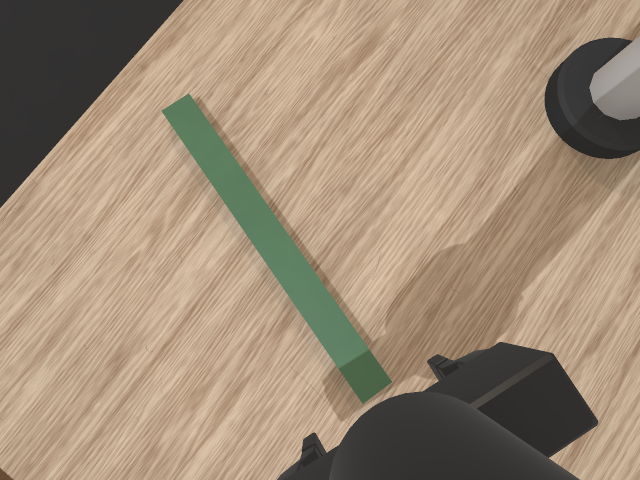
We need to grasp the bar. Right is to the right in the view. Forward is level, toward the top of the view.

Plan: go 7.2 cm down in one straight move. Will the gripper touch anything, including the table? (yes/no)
yes
